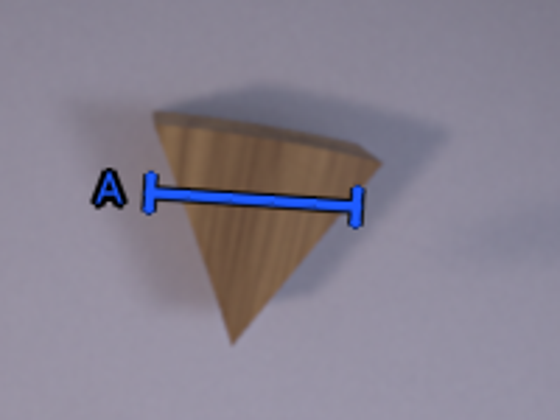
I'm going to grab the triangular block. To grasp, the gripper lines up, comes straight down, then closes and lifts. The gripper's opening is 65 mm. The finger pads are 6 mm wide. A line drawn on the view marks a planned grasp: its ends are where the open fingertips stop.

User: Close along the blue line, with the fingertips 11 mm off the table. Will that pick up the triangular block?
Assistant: Yes
